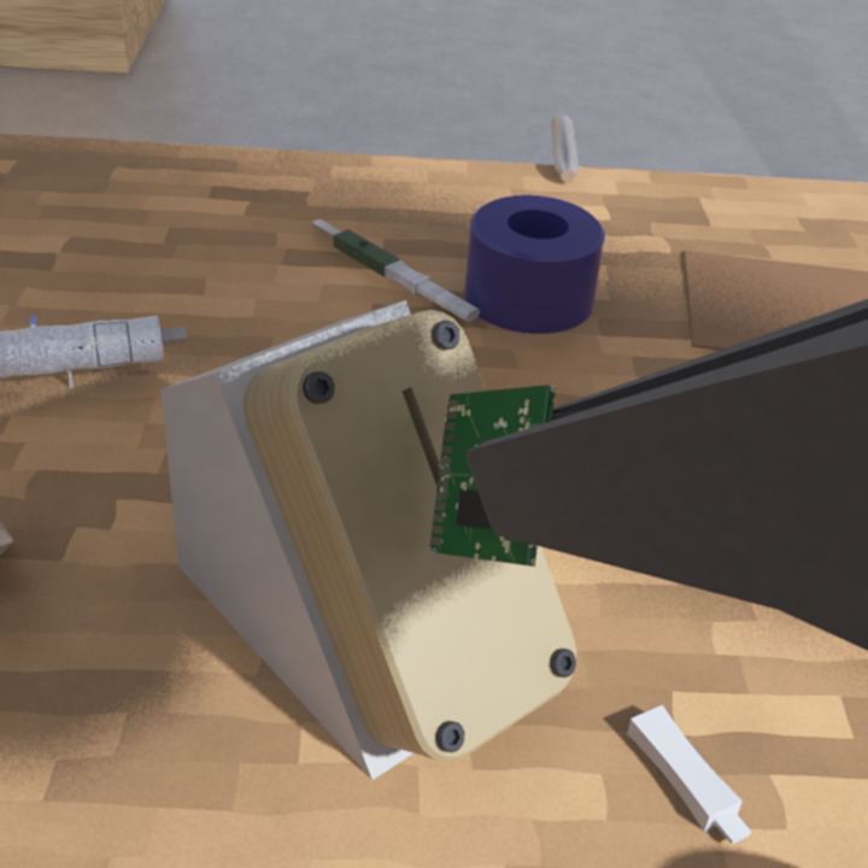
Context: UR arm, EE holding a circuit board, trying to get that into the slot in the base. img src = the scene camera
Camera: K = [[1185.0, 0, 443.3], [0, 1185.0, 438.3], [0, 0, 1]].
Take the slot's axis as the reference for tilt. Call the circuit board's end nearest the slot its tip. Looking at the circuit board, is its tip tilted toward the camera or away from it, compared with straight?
away

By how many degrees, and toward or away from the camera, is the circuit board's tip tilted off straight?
4.6 degrees, away from the camera.

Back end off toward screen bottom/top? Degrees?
Toward screen bottom, 2.9°

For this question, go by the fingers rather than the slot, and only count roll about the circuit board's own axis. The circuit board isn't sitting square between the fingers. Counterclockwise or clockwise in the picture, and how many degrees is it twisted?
Clockwise, 29.8°

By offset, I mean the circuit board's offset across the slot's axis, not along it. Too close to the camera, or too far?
Too close.

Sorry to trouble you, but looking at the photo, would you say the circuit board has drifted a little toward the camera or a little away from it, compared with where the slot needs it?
toward

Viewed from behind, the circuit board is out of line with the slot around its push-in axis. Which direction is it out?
Clockwise

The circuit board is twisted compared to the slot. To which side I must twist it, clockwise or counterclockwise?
Counterclockwise
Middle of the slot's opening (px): (433, 463)
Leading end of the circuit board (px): (442, 473)
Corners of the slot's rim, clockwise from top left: (401, 390), (411, 386), (465, 534), (456, 539)
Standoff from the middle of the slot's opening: 3 mm
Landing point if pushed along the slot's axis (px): (431, 474)
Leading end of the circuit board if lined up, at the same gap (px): (444, 462)
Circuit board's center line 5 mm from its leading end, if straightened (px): (458, 472)
